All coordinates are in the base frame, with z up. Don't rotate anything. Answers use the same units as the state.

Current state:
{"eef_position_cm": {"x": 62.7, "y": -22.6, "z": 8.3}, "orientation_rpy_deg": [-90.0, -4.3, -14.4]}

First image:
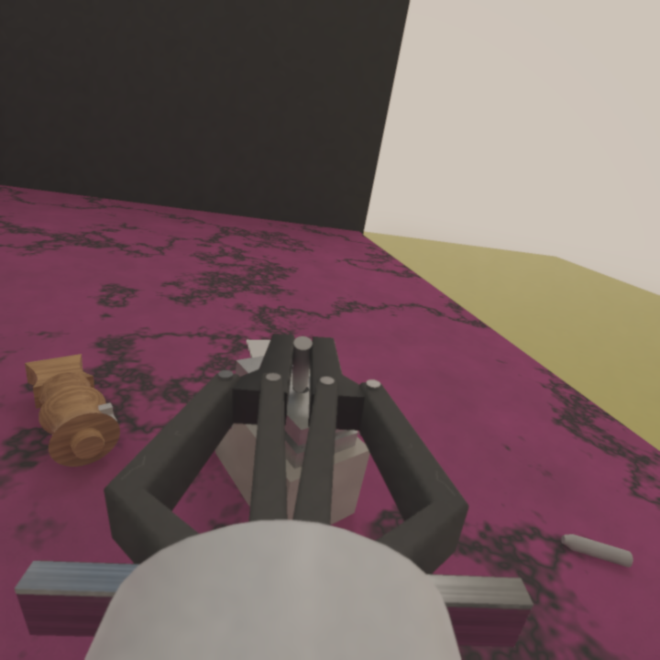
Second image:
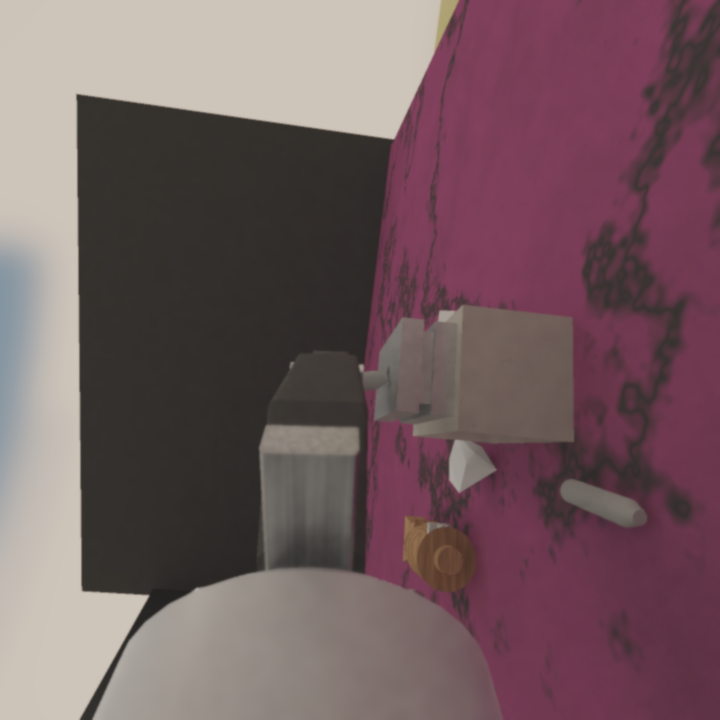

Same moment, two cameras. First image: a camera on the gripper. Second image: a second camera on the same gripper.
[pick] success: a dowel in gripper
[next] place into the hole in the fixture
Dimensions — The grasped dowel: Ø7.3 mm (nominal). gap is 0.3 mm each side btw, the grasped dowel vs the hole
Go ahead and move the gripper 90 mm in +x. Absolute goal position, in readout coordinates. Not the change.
{"x": 71.7, "y": -22.6, "z": 8.3}
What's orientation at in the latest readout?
[-90.0, -4.3, -14.4]
